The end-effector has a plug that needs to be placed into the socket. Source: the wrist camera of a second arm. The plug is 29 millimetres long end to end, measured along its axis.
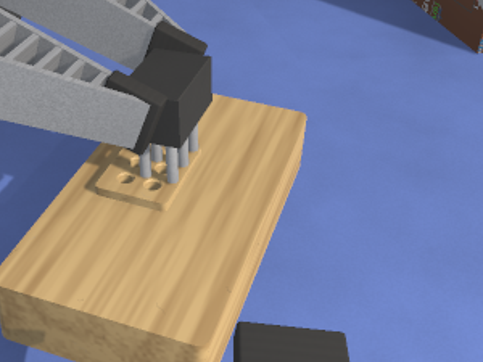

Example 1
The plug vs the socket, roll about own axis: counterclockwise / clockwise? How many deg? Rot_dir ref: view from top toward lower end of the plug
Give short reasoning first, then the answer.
Across its lower end, its midline runs from (153, 158) to (186, 164)
Matched to the socket, that would run from (153, 158) to (187, 164)
So it's rolled about 0°
Answer: 0°

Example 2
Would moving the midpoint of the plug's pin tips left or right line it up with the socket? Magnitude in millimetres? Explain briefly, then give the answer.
Lower end at (170, 161), socket at (150, 165)
Gap along the axis ≈ 0.5 mm
Pushed straight in, it lands at (170, 162)
Its miss has a component of 19.9 px right
Scale that way ≈ 3.53 px/mm
Offset = 19.9 / 3.53 = 5.6 mm
Answer: left, 5.6 mm

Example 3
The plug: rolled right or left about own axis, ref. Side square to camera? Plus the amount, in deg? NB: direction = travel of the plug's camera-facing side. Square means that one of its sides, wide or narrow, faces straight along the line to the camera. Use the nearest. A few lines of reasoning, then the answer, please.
Across its lower end, its midline runs from (153, 158) to (186, 164)
Square to the camera, that would run from (152, 162) to (188, 160)
So it's rolled about 23° left
Answer: left, 23°

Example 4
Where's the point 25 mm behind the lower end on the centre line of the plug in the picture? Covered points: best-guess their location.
(165, 84)

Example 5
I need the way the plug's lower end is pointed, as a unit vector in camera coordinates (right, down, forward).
[0.03, 0.82, 0.57]

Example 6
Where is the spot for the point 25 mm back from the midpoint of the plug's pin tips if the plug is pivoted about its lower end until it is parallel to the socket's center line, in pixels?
(170, 85)

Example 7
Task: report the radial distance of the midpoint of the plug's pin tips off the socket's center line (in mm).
5.7 mm
